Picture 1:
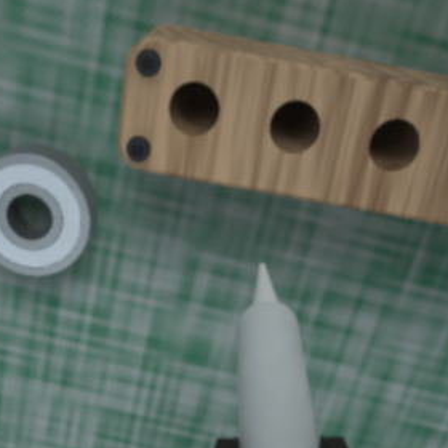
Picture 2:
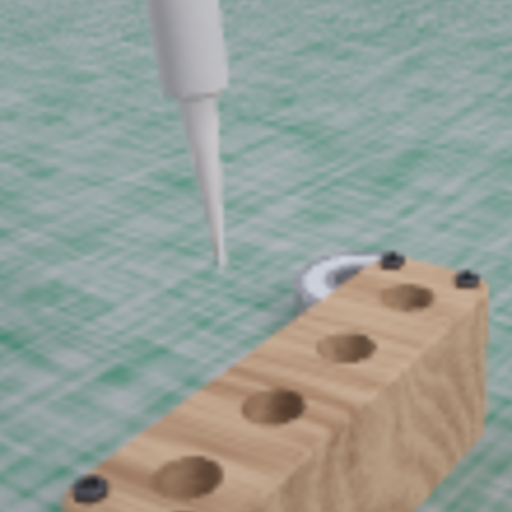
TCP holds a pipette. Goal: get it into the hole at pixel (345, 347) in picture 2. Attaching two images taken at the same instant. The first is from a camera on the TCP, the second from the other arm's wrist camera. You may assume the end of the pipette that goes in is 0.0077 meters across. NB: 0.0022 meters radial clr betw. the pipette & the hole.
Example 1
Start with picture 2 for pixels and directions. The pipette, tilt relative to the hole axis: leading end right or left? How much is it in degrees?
2° right
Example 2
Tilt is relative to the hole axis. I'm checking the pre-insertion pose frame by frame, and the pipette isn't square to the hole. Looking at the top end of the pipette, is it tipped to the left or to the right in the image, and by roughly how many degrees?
To the left, about 2°
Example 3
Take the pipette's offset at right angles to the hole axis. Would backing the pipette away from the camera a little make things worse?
Yes
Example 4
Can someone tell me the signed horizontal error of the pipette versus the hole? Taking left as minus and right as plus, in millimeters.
-23.9 mm
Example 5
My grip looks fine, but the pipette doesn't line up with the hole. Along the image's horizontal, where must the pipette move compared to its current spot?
To the right of it.
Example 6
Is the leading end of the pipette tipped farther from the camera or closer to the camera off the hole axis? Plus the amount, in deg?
0°
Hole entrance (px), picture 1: (294, 127)
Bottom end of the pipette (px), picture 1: (262, 265)
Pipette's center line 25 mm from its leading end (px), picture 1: (265, 304)
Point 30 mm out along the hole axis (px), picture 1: (301, 153)
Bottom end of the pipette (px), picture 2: (221, 264)
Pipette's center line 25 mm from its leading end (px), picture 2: (204, 151)
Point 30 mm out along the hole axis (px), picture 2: (339, 209)
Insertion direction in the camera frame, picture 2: [0.01, 0.85, 0.53]
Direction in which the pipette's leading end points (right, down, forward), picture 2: [0.04, 0.84, 0.54]
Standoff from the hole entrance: 10.0 mm
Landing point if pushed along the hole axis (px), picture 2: (226, 307)
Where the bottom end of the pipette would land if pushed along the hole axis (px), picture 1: (261, 253)
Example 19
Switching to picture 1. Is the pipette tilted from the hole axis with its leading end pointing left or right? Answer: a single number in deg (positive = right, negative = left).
-1
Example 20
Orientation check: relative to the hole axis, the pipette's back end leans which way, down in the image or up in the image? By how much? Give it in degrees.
1° down
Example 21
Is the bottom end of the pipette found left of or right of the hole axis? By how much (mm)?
6.8 mm left
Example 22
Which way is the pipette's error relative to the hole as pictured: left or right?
Left
